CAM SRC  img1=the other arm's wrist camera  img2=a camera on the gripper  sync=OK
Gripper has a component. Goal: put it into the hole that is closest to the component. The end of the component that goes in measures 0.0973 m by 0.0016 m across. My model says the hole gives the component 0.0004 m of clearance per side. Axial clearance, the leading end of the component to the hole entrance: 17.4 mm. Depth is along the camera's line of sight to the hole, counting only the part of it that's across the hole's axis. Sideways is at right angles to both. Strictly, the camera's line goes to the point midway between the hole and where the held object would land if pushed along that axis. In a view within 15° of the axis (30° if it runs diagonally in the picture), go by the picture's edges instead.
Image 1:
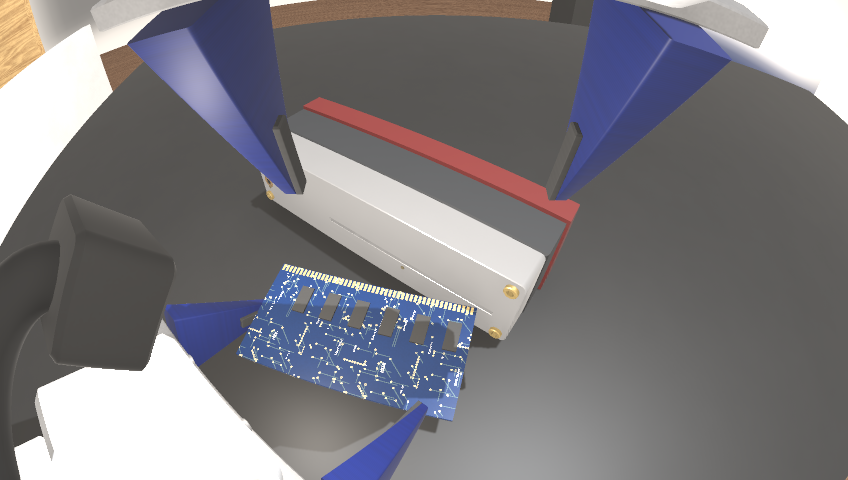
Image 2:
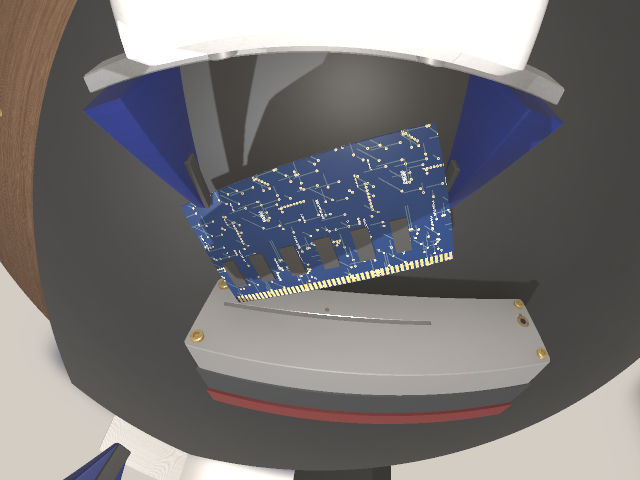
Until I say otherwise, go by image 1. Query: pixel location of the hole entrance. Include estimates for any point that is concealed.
(402, 262)
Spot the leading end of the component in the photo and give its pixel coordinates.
(374, 286)
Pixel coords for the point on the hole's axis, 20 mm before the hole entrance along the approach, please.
(376, 289)
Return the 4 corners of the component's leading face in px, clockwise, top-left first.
(288, 264), (471, 306), (471, 308), (289, 266)
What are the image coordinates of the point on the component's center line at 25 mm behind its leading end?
(355, 332)
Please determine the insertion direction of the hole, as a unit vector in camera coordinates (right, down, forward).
[0.57, -0.60, 0.56]
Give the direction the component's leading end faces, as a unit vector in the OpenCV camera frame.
[0.25, -0.74, 0.63]
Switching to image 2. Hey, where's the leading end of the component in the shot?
(337, 284)
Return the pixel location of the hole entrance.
(326, 316)
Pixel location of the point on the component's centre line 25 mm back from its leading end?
(316, 233)
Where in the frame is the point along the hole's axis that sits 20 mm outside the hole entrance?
(327, 284)
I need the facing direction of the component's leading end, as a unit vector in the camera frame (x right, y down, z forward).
[0.33, 0.82, 0.46]
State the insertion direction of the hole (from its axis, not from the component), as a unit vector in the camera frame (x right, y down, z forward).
[-0.02, 0.83, 0.55]
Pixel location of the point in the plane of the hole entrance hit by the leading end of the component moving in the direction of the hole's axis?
(334, 312)
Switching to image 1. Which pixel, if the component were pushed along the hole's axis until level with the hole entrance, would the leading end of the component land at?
(396, 262)
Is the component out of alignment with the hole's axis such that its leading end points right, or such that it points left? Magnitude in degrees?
Left, 19°
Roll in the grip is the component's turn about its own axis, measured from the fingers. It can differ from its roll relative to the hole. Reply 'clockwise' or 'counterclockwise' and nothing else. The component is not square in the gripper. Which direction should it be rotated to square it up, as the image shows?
counterclockwise
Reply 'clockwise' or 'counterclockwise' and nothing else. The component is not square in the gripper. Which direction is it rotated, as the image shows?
clockwise
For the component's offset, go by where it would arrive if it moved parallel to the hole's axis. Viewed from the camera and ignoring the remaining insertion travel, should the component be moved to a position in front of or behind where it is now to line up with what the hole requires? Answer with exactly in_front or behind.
in_front
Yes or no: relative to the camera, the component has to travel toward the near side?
Yes
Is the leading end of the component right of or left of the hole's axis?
Left
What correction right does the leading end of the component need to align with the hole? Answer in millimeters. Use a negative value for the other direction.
1.8
